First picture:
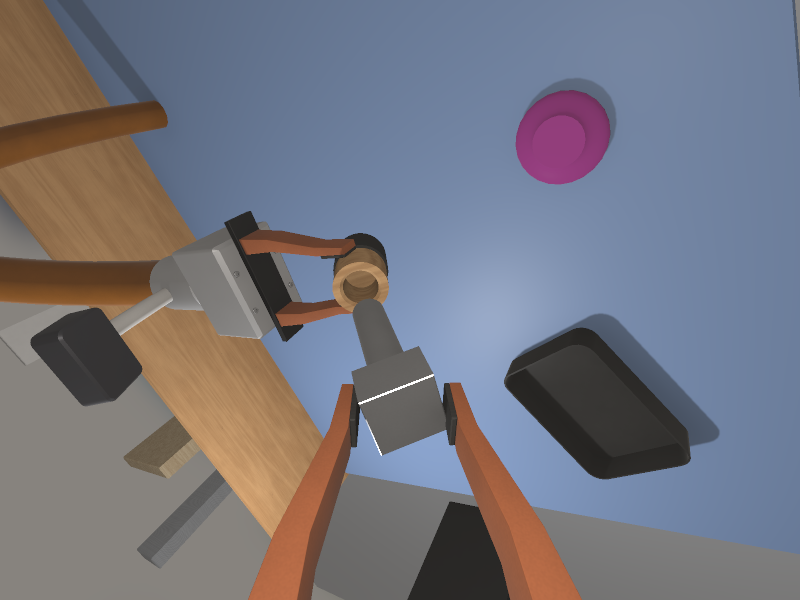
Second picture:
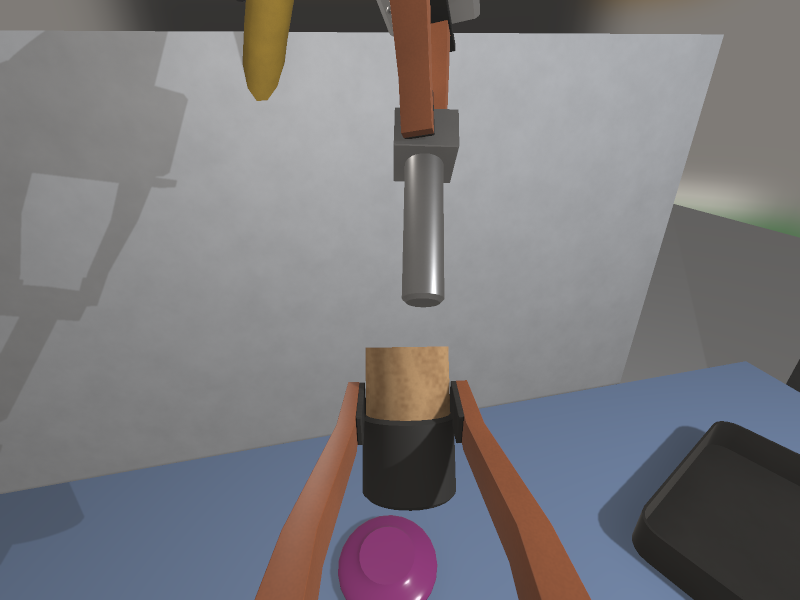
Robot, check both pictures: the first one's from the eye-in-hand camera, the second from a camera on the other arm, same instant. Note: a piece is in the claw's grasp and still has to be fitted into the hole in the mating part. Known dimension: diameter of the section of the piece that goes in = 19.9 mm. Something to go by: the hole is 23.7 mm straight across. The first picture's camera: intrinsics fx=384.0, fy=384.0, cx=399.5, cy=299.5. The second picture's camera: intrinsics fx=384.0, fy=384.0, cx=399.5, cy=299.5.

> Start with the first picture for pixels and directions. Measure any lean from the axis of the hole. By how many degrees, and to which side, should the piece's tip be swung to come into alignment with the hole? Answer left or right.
9 degrees, right

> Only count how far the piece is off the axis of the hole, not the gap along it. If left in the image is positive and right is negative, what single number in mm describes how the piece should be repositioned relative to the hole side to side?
+4.4 mm

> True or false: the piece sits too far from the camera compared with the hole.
True

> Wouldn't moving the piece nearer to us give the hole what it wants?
Yes
